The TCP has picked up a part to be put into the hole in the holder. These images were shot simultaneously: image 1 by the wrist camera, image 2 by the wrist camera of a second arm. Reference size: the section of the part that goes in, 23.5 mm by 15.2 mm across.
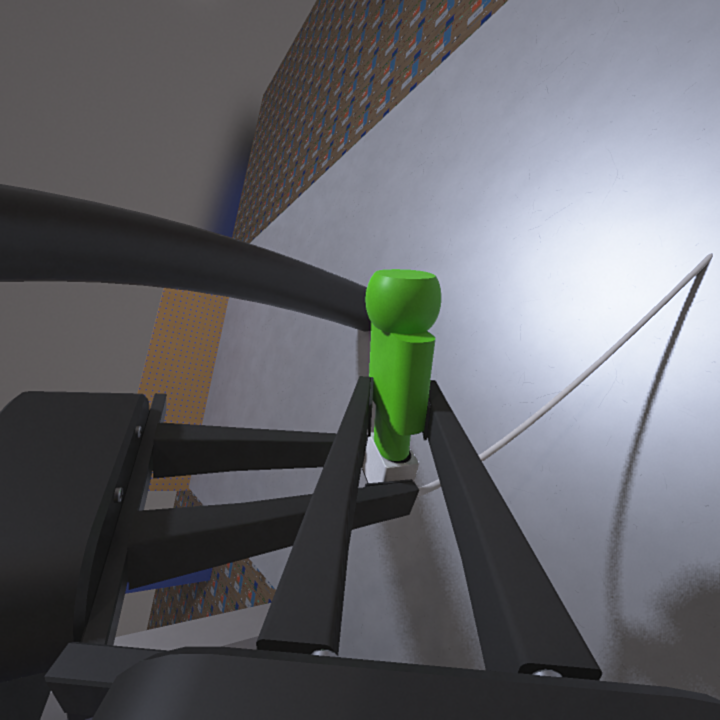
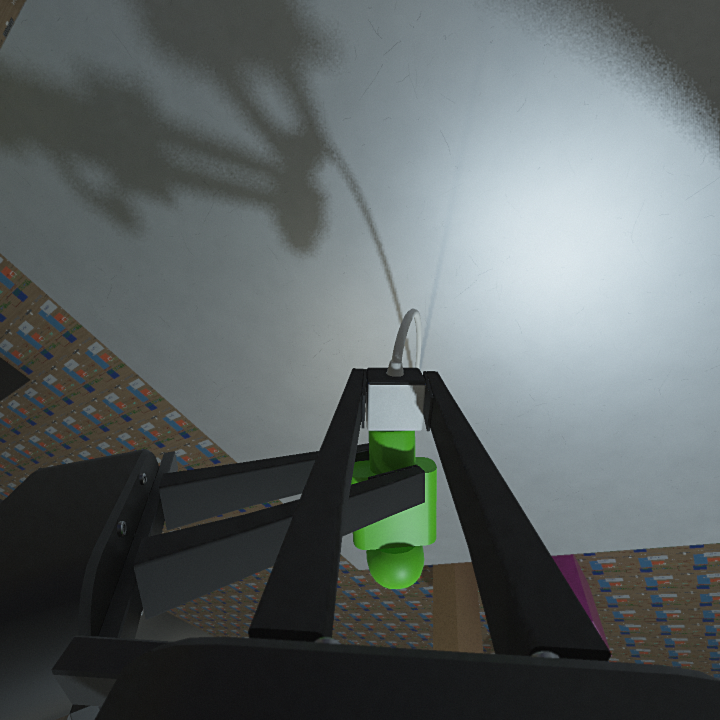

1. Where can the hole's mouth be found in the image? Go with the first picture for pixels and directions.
[393, 447]
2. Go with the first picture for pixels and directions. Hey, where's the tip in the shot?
[390, 446]
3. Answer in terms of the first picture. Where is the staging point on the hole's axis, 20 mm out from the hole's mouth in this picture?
[400, 414]
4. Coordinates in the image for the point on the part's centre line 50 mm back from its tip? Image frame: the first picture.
[398, 355]
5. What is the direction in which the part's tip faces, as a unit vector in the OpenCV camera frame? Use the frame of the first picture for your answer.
[-0.03, 0.92, 0.39]
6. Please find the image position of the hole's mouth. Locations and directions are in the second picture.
[392, 421]
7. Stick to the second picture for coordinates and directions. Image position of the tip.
[391, 425]
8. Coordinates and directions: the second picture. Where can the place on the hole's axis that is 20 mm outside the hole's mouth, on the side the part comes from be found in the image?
[390, 455]
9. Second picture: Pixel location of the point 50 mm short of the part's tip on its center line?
[393, 513]
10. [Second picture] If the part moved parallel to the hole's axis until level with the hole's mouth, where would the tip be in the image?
[391, 423]
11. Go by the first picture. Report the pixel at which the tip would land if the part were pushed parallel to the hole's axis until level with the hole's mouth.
[390, 448]
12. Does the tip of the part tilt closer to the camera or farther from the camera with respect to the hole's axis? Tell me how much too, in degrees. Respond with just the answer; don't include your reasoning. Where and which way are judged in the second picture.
farther, 5.3°
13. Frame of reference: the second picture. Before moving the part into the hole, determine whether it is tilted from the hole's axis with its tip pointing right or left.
left
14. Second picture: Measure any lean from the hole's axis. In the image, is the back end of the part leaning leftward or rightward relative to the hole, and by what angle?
Rightward, 4.2°
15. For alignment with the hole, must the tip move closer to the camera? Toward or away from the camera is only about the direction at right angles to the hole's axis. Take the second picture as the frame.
no
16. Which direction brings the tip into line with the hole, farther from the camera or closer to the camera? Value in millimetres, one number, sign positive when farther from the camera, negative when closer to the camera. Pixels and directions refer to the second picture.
2
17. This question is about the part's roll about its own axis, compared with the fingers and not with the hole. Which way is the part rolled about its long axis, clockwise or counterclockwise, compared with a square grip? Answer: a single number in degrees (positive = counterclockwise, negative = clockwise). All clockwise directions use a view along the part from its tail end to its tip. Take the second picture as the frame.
18.3
